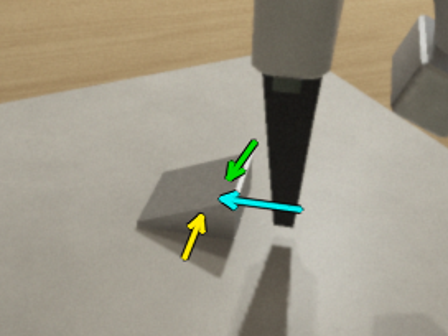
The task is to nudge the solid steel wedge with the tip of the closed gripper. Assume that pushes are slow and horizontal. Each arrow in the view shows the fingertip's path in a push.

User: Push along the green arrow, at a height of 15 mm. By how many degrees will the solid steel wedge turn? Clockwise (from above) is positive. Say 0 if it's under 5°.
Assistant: 17

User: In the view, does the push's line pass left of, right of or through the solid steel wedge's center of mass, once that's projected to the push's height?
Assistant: Right of it

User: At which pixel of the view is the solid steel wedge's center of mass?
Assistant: [208, 195]

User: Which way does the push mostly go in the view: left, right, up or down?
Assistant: down

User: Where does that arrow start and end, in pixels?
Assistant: From [254, 142] to [229, 177]
